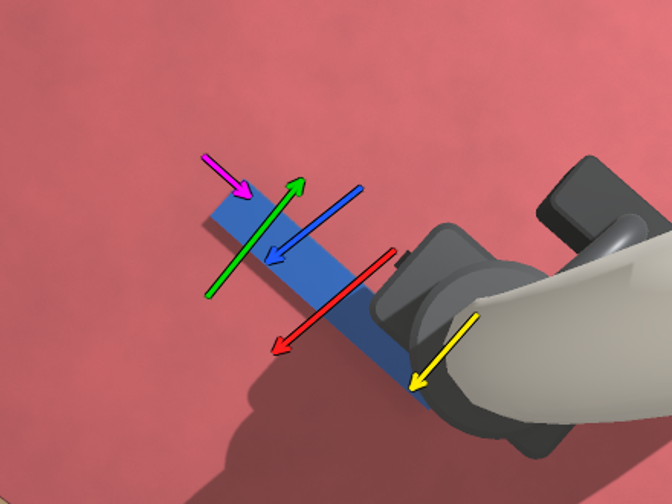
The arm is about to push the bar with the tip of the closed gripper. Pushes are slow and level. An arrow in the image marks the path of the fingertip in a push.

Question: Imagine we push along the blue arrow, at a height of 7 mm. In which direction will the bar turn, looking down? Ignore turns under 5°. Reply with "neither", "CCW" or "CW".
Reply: CCW
